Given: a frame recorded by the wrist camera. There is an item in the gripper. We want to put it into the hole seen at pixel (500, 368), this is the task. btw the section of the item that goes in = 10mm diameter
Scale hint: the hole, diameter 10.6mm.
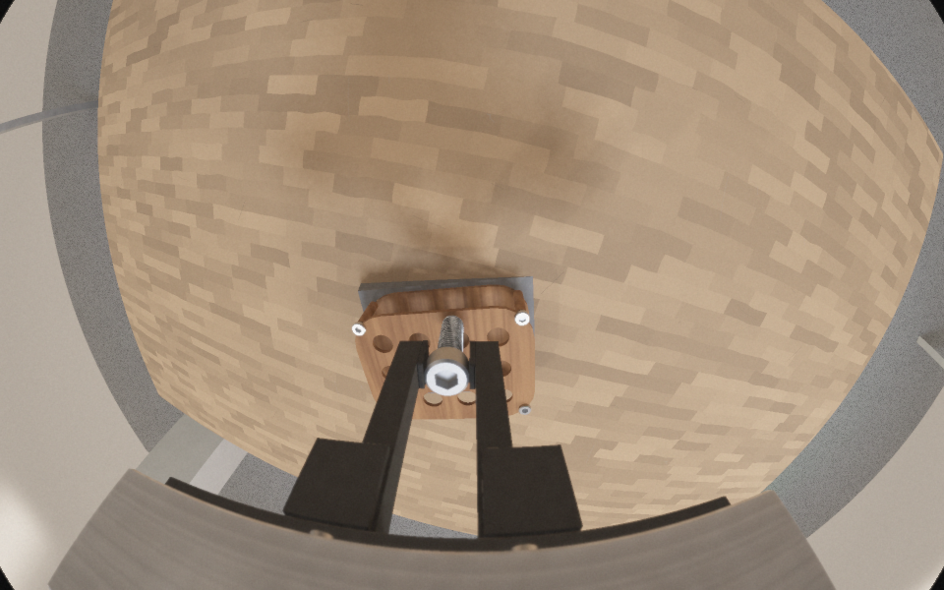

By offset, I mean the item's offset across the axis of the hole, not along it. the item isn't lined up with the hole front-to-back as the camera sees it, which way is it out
forward, toward the camera
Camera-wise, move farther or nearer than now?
Farther
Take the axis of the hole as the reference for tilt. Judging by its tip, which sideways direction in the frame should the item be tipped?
Right
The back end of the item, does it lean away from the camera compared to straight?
No
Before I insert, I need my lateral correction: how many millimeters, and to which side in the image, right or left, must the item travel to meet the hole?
23.4 mm, right
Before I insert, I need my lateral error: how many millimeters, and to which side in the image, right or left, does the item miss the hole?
23.4 mm, left
